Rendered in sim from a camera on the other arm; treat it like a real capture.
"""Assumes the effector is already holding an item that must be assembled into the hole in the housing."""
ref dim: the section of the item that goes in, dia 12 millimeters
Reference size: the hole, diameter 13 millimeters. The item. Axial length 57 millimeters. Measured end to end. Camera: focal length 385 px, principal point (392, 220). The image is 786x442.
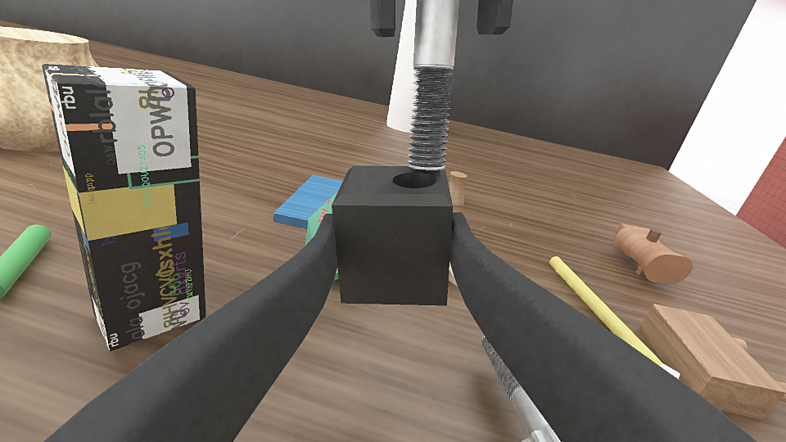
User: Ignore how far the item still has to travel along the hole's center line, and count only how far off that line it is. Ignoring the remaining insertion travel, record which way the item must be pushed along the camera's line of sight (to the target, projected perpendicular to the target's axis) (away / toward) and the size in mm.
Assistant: Toward, 7.9 mm
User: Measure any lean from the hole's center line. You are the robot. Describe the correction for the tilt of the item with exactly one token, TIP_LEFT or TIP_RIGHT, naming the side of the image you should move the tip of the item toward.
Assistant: TIP_RIGHT
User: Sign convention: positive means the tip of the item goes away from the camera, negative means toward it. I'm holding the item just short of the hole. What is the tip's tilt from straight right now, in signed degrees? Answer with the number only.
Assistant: -9
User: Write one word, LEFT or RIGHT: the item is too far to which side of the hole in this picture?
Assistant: RIGHT
